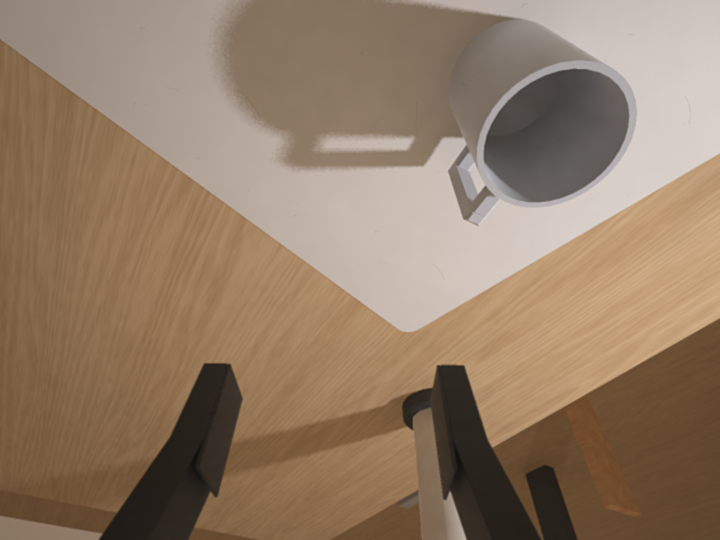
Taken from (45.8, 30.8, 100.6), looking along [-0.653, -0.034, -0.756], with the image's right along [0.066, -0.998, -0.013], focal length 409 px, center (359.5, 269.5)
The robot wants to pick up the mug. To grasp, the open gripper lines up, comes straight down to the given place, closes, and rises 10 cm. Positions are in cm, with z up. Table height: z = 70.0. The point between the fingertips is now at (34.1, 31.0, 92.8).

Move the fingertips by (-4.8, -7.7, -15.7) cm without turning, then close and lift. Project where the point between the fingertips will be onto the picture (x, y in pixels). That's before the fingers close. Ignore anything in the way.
(455, 234)

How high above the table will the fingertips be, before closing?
7.1 cm

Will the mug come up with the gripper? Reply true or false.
false

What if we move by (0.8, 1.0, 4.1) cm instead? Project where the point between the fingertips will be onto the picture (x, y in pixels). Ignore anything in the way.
(285, 509)

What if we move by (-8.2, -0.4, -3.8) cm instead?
(342, 410)

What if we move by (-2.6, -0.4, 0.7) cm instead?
(342, 439)

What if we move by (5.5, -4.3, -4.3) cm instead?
(477, 179)

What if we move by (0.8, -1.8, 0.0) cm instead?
(392, 371)

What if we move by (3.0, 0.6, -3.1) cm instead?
(325, 253)

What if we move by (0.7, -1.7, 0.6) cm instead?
(390, 387)

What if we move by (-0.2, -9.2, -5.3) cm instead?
(550, 291)
